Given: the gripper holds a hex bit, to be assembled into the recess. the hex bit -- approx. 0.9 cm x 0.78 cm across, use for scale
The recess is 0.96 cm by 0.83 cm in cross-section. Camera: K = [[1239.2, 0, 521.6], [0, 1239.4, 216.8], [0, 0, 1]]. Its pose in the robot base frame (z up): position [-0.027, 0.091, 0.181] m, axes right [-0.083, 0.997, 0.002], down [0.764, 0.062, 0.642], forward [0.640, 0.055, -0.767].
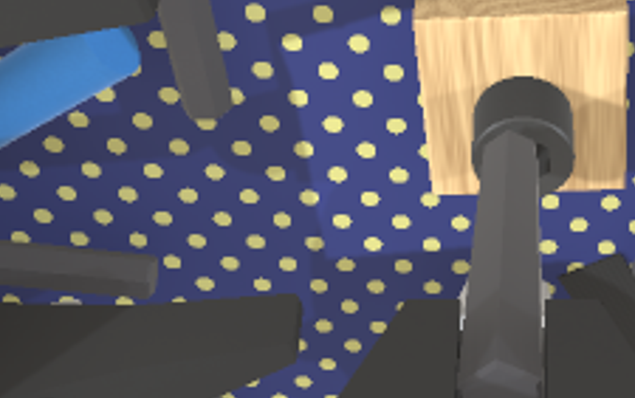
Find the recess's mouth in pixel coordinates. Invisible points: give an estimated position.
[523, 161]
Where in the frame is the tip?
[511, 156]
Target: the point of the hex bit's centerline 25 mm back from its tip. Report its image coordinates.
[509, 207]
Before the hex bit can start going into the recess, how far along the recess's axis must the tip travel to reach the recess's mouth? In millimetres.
3 mm
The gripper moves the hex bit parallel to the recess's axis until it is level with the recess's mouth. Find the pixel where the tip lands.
[511, 143]
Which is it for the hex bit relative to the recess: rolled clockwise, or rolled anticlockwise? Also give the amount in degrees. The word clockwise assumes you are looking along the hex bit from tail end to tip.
3° anticlockwise
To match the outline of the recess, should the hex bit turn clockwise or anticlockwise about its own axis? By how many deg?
3° clockwise
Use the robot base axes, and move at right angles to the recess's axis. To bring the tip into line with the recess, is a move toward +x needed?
Yes
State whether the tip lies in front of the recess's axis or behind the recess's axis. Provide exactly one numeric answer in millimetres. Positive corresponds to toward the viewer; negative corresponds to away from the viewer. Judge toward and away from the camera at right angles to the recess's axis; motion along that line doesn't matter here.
3
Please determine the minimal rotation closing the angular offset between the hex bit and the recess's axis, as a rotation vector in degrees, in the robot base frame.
[-2, 21, 0]
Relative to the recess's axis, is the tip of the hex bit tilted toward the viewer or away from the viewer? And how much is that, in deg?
21° away
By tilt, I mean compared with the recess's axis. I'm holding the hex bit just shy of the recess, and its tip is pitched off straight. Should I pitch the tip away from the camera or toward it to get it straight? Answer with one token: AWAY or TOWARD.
TOWARD
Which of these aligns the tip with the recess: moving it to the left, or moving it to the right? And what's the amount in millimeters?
2 mm right
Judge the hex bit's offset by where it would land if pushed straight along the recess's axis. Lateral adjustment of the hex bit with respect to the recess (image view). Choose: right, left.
Right
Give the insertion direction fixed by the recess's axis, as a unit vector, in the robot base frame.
[0.00, 0.00, -1.00]
